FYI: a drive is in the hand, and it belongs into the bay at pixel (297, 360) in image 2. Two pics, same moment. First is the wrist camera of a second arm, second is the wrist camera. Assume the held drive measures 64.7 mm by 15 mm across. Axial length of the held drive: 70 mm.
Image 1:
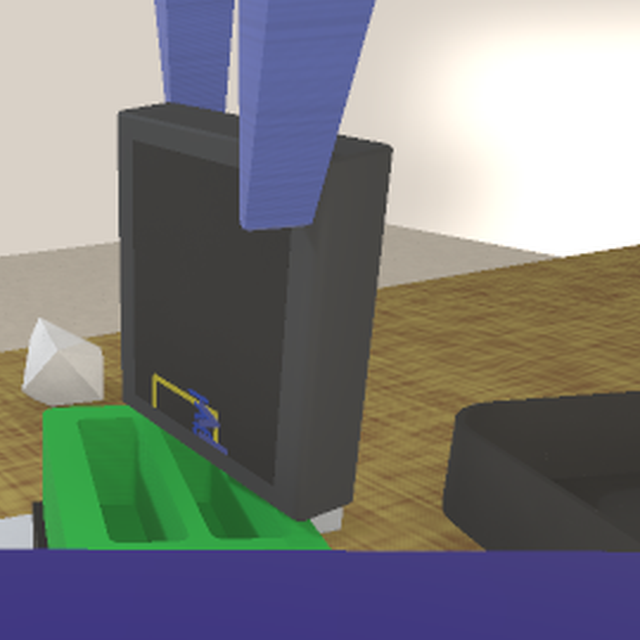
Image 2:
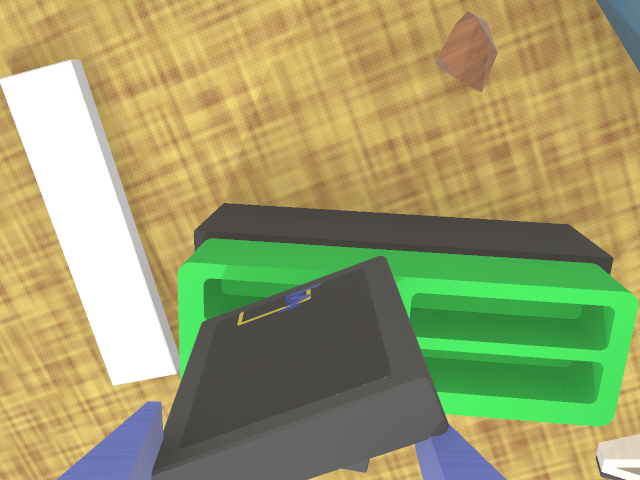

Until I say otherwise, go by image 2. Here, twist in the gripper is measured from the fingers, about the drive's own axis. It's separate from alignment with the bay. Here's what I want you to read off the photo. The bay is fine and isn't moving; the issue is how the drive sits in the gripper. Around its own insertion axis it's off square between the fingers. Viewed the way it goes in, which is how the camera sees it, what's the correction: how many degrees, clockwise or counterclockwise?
24.0 degrees clockwise
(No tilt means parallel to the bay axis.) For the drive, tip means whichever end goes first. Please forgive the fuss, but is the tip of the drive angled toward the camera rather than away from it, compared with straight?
Yes
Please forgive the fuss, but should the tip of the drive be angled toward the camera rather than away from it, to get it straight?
No
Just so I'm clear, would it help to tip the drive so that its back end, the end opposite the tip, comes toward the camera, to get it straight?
Yes
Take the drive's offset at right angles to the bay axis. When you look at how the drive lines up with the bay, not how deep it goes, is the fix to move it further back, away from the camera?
Yes
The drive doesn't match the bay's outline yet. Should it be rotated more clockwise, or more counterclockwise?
It should be rotated more clockwise.
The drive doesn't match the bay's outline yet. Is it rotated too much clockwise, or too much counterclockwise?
It's rotated too much counterclockwise.
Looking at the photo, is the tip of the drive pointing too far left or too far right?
It's pointing too far left.
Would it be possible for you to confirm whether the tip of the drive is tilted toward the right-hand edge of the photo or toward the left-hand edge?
It is tilted toward the left-hand edge.
